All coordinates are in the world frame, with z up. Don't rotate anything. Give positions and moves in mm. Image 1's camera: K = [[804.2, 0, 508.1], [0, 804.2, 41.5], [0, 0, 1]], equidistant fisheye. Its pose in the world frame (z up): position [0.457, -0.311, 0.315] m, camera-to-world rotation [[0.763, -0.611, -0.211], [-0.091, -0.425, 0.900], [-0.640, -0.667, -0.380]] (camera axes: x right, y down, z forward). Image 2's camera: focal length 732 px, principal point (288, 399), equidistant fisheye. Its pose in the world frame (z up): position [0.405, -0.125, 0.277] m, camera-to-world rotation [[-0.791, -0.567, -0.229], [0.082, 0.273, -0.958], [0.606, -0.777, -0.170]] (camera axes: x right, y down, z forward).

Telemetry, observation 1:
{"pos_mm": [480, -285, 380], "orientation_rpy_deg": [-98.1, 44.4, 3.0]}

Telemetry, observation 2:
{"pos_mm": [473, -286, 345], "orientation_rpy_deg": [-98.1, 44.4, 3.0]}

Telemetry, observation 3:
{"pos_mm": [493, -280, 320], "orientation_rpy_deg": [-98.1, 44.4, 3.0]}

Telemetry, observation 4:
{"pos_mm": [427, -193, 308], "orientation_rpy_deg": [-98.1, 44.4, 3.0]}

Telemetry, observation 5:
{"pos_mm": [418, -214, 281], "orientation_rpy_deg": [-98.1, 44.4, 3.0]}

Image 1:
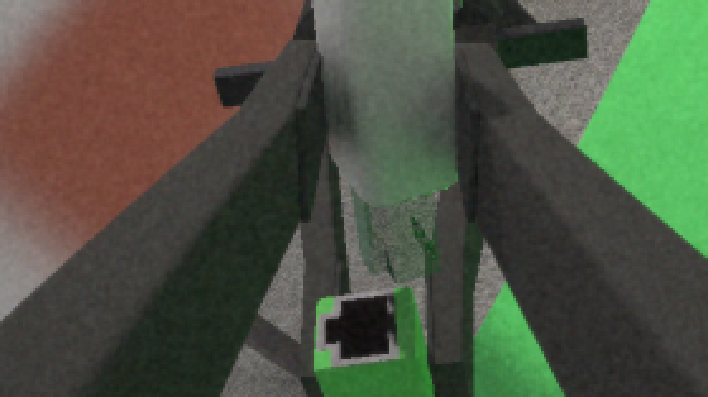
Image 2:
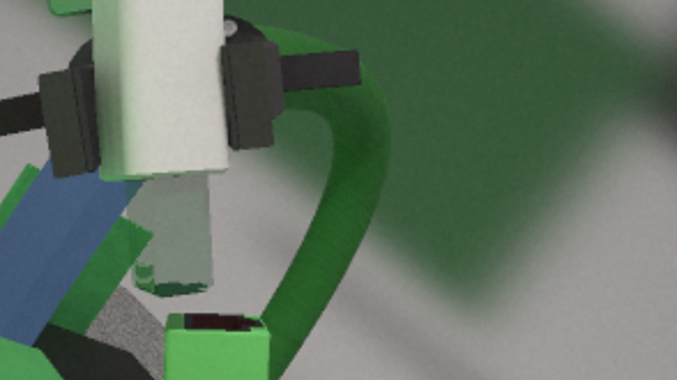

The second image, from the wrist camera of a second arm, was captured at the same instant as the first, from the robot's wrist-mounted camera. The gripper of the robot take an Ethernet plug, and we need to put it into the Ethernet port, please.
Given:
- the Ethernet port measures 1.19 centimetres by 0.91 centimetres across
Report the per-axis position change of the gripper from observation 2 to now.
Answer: [-55, 72, -64]
